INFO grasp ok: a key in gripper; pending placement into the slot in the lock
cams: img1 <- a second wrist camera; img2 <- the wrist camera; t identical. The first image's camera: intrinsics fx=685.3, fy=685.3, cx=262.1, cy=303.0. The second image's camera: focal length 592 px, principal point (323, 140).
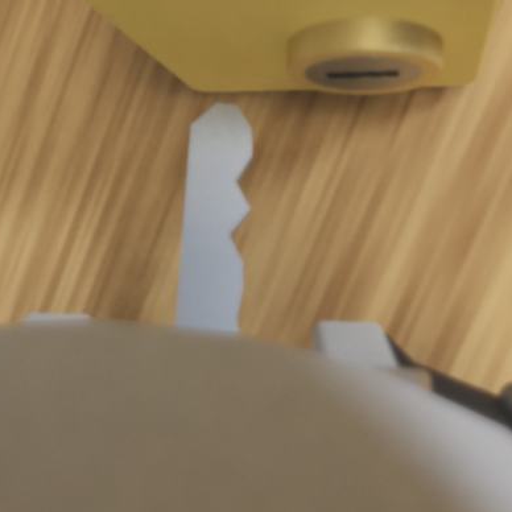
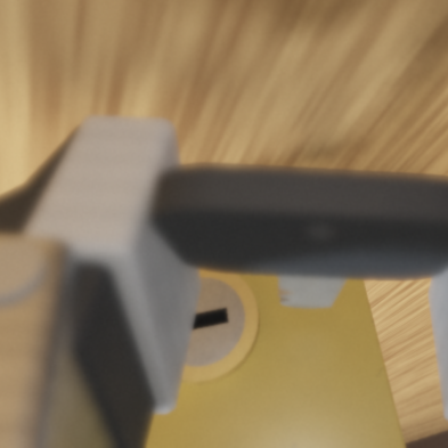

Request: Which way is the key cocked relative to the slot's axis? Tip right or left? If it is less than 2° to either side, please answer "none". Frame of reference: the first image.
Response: none
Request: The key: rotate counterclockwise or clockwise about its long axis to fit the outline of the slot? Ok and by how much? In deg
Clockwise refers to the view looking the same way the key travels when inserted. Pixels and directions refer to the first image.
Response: 14° counterclockwise
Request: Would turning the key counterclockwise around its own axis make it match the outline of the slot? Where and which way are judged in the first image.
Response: Yes
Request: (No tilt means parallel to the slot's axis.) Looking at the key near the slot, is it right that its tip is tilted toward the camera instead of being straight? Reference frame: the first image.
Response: No
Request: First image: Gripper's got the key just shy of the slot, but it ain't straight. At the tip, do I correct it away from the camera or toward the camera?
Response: Toward
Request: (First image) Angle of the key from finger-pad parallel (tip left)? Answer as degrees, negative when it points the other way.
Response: -2
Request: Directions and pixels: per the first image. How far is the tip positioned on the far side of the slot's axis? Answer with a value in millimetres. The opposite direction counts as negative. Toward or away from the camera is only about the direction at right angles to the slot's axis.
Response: +2.0
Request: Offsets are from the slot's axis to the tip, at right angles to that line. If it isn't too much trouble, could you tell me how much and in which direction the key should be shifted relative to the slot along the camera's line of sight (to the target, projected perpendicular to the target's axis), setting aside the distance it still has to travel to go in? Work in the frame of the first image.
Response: 2.0 mm toward the camera
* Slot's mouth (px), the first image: (362, 74)
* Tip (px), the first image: (226, 107)
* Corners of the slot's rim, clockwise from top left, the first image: (325, 72), (398, 70), (399, 76), (328, 78)
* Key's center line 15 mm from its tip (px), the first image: (218, 222)
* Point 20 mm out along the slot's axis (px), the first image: (355, 236)
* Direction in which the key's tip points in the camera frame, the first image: [0.07, -0.99, 0.10]
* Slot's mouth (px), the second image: (201, 320)
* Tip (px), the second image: (303, 300)
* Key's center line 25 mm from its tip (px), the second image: (308, 275)
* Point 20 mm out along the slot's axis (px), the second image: (179, 283)
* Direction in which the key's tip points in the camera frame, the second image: [-0.06, 0.38, 0.92]
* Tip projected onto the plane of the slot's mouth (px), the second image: (303, 307)
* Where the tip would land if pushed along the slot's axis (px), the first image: (227, 75)
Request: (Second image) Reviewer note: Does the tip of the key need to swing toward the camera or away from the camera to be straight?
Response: The tip needs to swing 9° toward the camera.
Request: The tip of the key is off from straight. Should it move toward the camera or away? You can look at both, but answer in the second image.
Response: toward
